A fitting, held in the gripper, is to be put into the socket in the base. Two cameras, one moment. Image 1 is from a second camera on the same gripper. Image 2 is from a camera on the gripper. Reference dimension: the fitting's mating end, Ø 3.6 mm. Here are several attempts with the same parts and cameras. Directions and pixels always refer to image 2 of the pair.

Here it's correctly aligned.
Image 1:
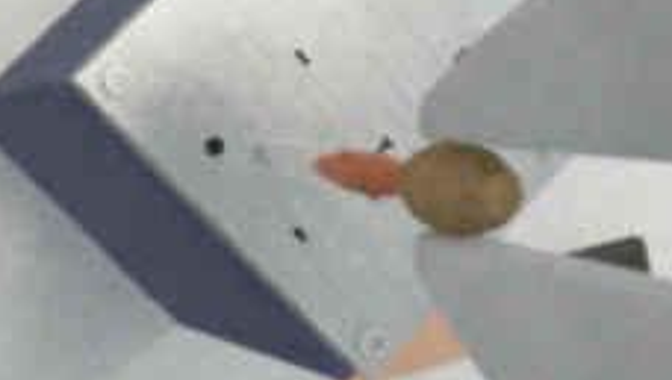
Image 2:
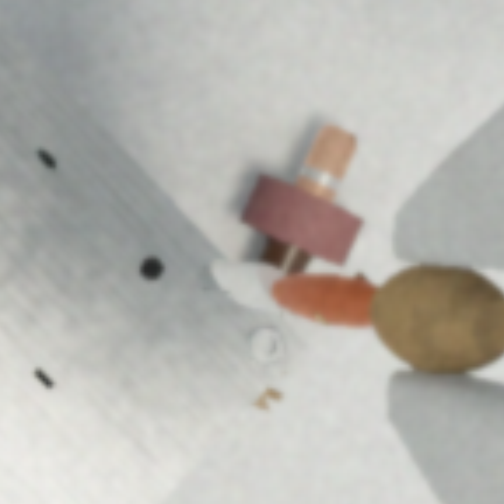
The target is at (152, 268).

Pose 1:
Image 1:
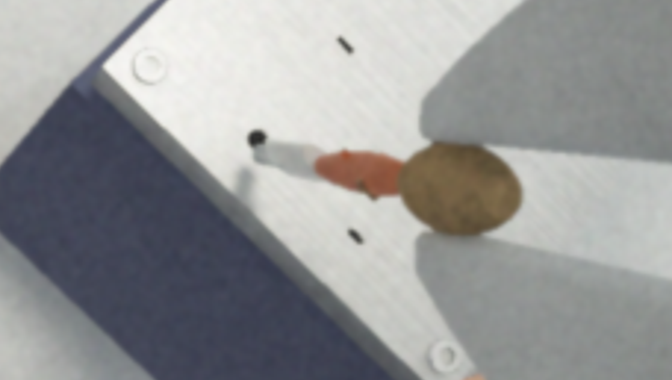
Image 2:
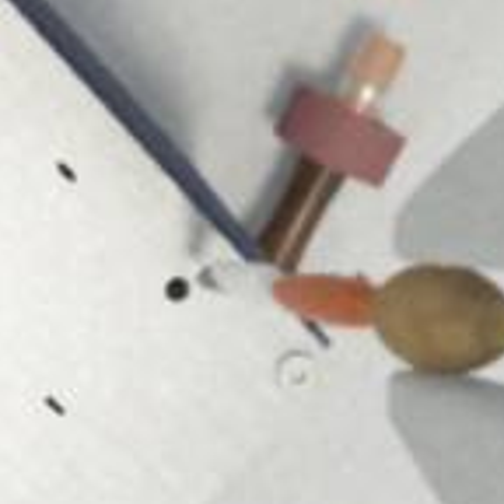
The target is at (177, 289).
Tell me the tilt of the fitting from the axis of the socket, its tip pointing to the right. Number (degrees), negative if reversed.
-1.5
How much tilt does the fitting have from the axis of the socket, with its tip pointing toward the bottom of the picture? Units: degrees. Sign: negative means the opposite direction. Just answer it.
10.8
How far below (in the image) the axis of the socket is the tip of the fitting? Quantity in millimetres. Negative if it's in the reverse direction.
-4
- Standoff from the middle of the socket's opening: 9 mm

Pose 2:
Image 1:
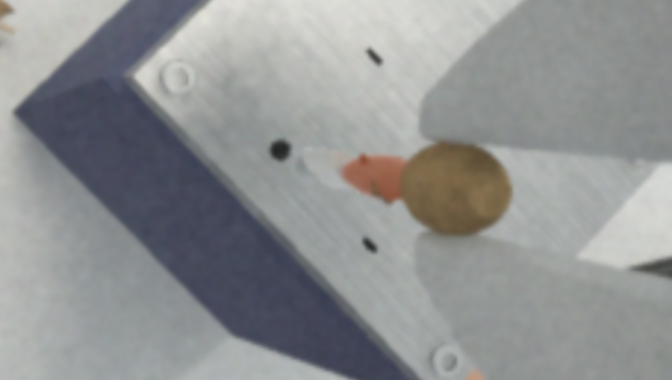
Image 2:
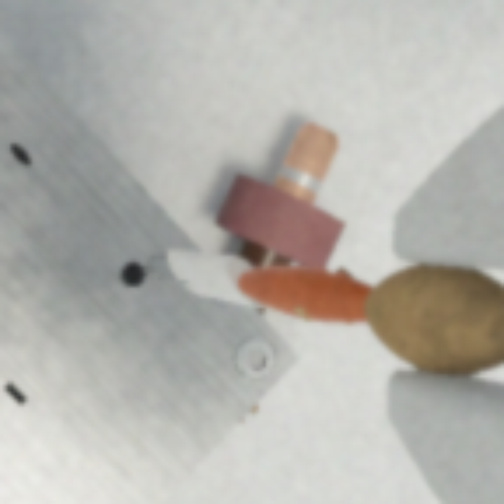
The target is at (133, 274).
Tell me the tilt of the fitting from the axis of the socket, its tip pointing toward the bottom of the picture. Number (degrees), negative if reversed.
-0.6
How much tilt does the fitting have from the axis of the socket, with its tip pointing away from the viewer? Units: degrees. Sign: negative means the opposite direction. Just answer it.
-4.2
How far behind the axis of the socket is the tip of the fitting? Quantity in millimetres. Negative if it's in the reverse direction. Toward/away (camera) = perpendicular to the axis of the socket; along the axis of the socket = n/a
-1
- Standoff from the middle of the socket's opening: 14 mm

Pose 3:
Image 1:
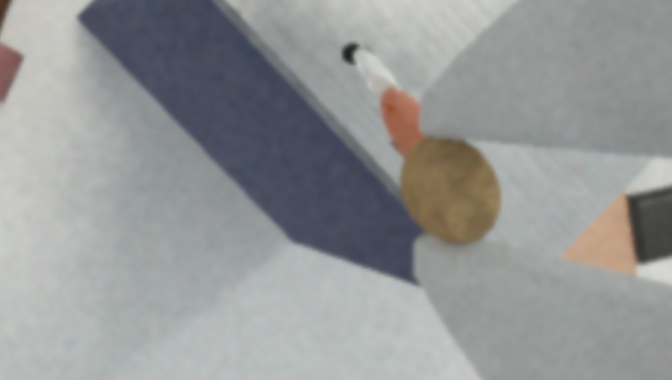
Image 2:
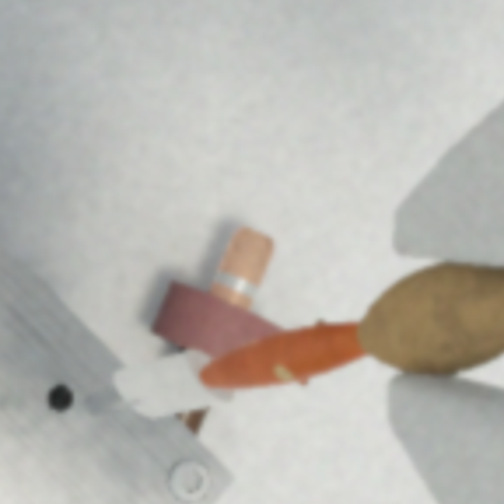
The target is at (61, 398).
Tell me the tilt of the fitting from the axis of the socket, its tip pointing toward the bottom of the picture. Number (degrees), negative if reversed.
10.9
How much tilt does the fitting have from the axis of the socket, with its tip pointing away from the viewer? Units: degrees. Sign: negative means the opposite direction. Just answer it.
-7.1
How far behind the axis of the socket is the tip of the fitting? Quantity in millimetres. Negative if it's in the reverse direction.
2
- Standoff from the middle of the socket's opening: 12 mm

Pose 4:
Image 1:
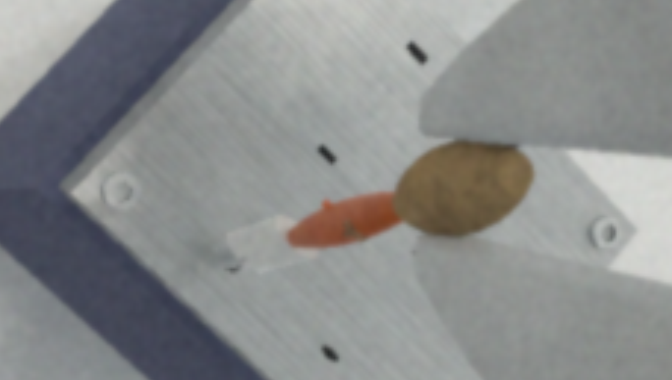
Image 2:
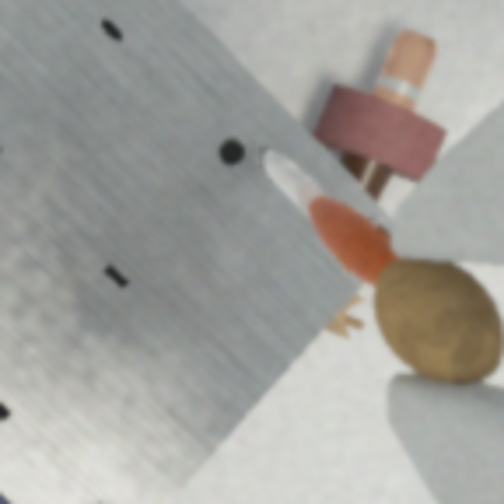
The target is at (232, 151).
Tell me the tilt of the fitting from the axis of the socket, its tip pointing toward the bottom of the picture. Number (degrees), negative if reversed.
-12.2
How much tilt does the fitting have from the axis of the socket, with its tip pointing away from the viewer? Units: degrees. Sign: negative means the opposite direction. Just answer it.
6.0
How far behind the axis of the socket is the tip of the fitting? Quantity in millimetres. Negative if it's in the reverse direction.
4
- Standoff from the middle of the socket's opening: 5 mm

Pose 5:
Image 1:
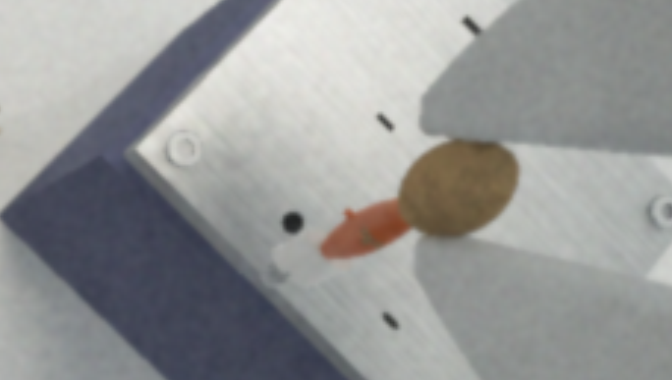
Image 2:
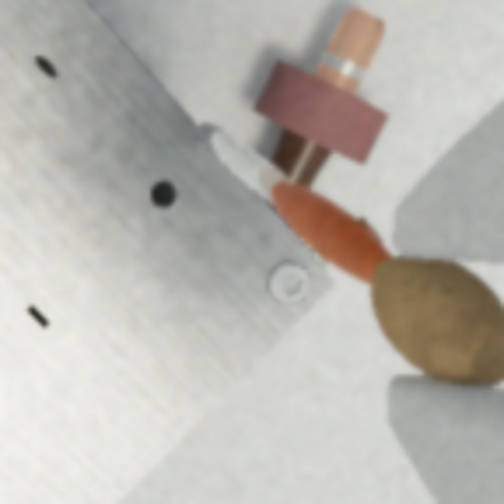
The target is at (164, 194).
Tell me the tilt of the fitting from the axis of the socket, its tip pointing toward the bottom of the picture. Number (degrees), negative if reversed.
-8.3
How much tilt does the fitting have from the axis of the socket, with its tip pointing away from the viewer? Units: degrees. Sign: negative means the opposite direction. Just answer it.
-3.0
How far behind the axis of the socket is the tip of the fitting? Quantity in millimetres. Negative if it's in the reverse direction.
2
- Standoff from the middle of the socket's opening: 3 mm
